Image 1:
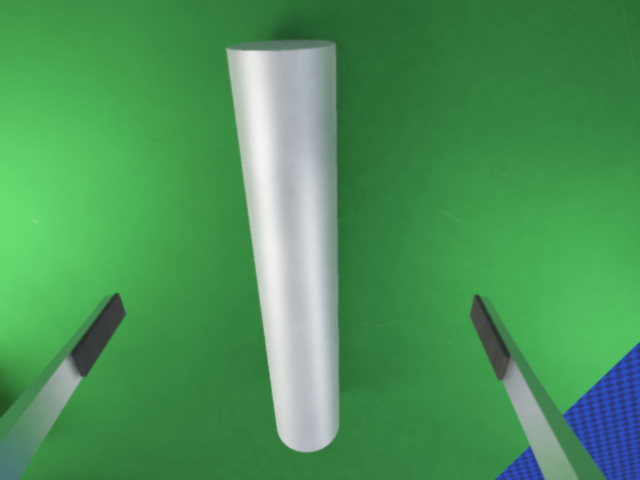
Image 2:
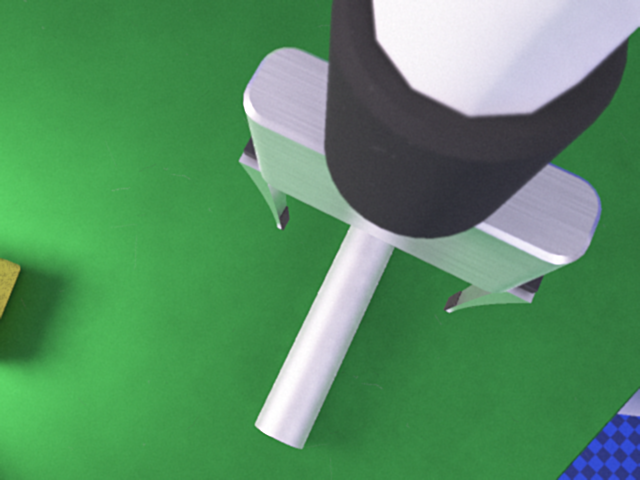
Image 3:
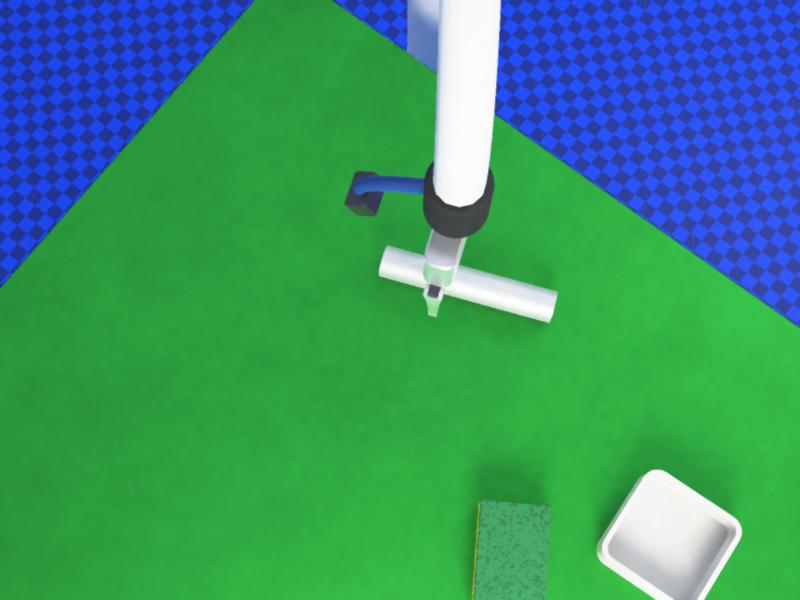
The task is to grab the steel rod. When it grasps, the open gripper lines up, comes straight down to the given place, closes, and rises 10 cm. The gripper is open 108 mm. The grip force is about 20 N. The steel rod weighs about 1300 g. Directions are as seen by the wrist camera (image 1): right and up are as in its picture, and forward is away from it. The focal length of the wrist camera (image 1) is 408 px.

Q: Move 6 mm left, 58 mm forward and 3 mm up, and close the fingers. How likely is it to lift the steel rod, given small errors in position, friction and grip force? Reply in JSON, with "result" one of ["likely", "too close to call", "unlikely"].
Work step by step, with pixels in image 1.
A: Open fingertips: (171, 276) and (409, 277)
Their height above the table: 7 mm
Way in: clear.
The fingers overlap it by 27 mm from their tips.
Width at the pads: 33 mm
Once gripped, the pads press on it head-on.
Weight: about 1300 g
Center of mass: (298, 284), 4 mm horizontally from the middle of where it's gripped
The pads can hold that.
Answer: {"result": "likely"}

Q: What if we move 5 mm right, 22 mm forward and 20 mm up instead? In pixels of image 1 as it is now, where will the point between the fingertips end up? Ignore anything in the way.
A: (312, 240)

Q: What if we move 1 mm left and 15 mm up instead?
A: (293, 254)
